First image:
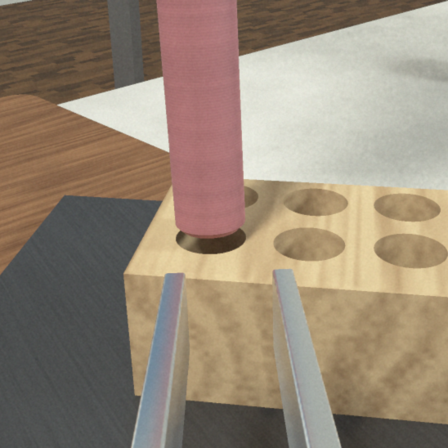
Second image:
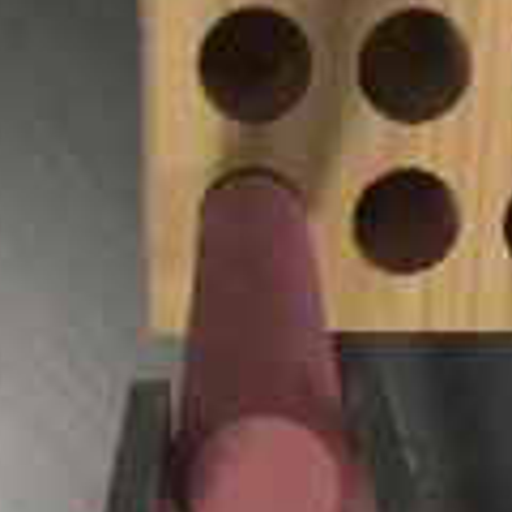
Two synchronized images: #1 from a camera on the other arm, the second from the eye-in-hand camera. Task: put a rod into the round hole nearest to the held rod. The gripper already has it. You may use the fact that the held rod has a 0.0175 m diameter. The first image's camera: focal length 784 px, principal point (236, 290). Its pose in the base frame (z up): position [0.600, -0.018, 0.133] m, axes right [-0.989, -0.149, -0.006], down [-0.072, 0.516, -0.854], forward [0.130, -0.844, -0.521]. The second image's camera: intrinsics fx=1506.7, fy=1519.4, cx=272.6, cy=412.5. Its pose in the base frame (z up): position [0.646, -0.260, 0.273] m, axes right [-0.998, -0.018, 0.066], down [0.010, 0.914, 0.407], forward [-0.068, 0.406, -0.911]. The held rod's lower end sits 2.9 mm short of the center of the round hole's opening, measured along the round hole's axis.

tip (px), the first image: (210, 226)
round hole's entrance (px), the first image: (210, 237)
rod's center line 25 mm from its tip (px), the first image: (204, 128)
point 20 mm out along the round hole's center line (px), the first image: (209, 162)
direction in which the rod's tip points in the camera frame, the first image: [0.04, 0.89, 0.46]
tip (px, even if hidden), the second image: (253, 227)
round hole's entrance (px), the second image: (252, 222)
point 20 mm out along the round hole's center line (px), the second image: (260, 262)
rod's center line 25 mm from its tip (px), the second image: (255, 268)
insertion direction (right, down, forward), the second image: [-0.07, -0.41, 0.91]
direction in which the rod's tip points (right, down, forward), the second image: [-0.02, -0.35, 0.94]
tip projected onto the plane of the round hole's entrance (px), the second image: (252, 221)
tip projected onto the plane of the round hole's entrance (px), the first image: (210, 237)
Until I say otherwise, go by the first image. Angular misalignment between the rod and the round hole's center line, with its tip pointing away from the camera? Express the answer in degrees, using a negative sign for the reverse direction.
-4
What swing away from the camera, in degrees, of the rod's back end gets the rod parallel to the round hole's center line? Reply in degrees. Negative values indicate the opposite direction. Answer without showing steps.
-4
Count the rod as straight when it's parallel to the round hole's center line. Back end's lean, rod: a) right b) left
b
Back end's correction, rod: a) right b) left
a
